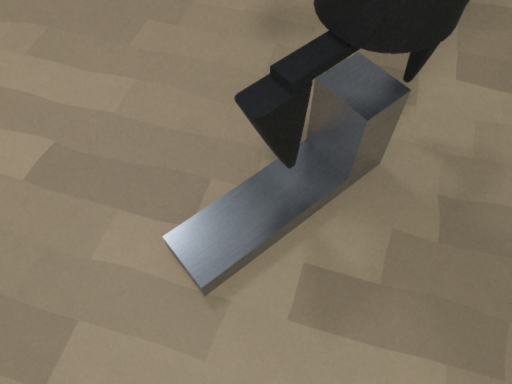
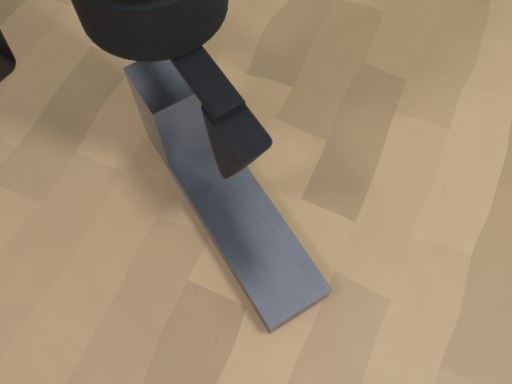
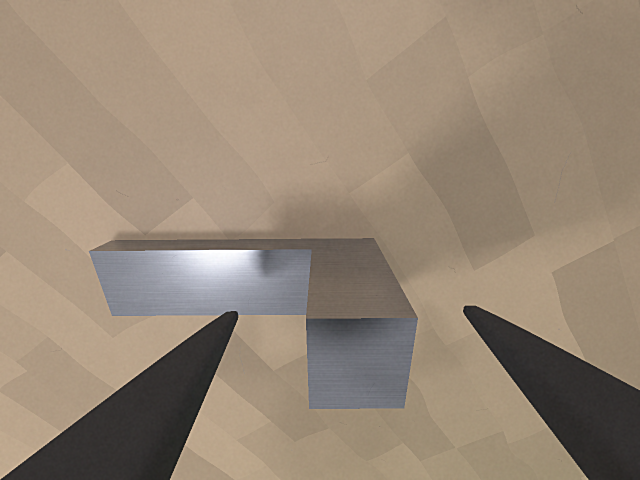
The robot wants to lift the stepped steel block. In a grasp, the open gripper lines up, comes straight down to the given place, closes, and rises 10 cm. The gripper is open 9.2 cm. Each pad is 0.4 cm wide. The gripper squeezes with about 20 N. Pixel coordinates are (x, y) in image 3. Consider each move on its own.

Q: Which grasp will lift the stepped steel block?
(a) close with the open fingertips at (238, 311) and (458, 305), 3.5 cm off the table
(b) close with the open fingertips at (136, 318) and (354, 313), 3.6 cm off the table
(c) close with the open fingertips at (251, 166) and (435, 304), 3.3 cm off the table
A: (a)

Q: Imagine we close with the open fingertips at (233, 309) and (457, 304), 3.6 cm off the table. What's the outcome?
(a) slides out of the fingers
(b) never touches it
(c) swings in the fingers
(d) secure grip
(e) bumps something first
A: d

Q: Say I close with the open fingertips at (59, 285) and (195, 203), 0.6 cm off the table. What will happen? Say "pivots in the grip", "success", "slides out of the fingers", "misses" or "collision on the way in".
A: slides out of the fingers

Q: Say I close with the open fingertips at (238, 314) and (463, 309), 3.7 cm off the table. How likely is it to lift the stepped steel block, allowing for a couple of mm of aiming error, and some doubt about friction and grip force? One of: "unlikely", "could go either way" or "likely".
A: likely
